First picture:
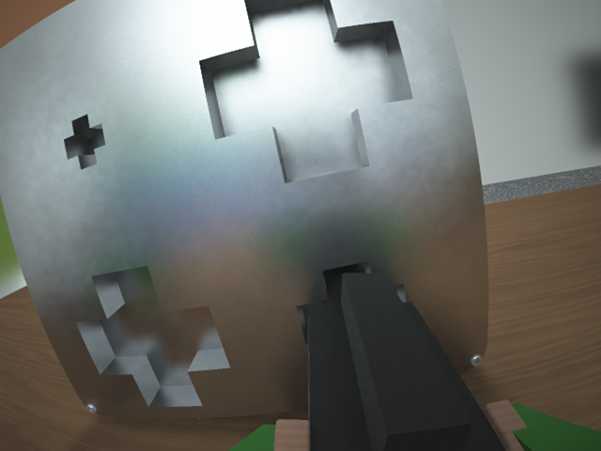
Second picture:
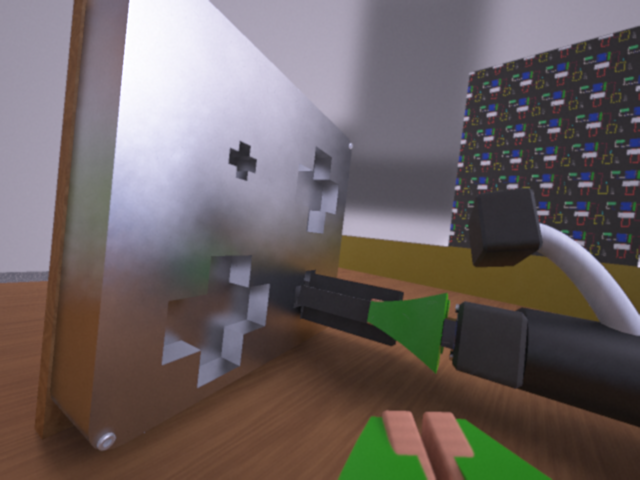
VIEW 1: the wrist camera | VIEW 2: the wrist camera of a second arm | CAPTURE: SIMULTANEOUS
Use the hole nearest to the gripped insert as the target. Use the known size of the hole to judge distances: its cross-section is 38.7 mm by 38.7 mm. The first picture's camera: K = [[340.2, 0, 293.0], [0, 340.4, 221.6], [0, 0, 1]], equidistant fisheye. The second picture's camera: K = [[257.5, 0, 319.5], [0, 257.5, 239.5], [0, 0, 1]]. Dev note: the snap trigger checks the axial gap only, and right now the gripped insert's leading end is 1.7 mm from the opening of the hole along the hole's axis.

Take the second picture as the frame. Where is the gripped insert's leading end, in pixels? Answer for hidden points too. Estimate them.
[310, 295]
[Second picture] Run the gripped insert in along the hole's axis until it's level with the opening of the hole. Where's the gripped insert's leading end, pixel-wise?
[308, 295]
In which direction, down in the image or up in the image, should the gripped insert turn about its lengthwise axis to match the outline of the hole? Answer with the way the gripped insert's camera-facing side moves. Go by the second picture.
Down
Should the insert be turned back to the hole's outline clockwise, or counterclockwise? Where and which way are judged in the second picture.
counterclockwise
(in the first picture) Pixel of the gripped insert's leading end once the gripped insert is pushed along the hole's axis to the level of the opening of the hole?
[359, 319]
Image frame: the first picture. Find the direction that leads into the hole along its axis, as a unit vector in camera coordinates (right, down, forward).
[0.03, -0.20, 0.98]
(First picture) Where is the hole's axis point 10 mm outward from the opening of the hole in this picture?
[358, 329]
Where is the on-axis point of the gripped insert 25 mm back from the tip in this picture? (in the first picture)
[372, 361]
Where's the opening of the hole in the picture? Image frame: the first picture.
[354, 315]
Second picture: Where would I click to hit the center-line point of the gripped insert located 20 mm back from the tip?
[332, 301]
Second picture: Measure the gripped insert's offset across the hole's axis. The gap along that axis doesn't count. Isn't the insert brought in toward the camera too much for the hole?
No
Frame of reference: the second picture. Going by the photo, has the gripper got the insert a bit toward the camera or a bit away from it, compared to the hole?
A bit away from the camera, 2.0 mm.
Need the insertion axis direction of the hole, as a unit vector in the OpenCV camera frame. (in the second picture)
[-0.87, -0.11, 0.49]
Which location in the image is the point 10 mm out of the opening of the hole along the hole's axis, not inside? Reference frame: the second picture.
[318, 296]
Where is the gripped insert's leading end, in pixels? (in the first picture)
[359, 321]
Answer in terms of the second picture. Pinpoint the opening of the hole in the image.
[308, 293]
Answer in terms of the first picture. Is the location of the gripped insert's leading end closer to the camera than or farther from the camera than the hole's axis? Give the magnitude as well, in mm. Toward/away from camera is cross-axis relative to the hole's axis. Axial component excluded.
1.9 mm farther
